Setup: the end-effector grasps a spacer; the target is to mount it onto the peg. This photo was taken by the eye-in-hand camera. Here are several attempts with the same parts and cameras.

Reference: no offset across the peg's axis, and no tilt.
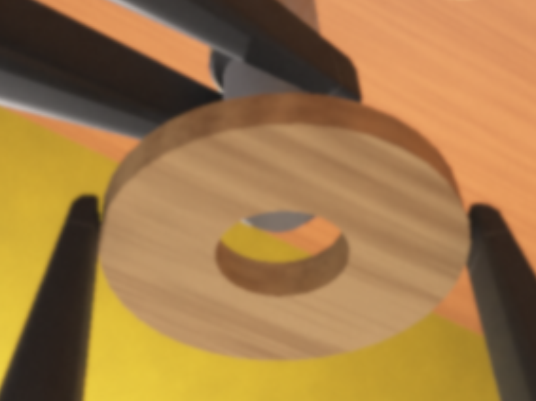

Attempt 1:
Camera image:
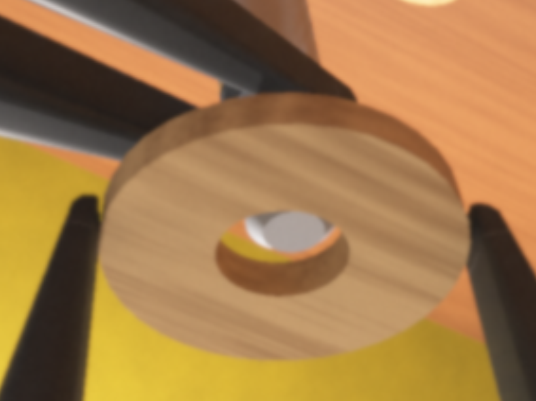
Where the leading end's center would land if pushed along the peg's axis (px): (272, 174)
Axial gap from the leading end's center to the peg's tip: 6.4 mm
